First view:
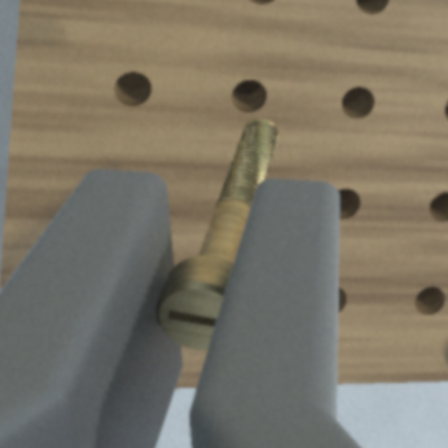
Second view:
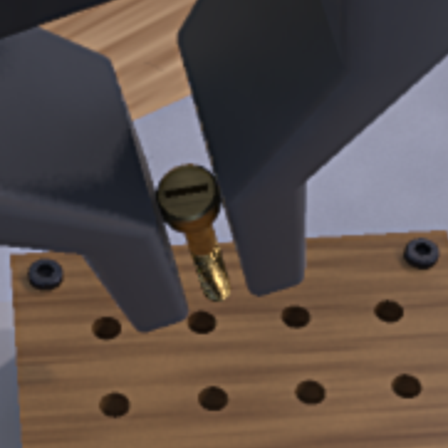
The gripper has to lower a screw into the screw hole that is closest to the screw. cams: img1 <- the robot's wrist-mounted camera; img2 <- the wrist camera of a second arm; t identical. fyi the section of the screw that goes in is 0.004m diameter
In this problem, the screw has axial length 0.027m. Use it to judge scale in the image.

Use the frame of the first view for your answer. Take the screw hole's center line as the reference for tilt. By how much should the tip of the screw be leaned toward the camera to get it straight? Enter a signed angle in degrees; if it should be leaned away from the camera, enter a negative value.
-10.7°

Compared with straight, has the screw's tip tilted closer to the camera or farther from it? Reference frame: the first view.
Closer to the camera.

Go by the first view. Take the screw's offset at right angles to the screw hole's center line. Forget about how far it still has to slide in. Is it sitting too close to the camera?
Yes

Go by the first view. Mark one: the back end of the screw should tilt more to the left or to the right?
right
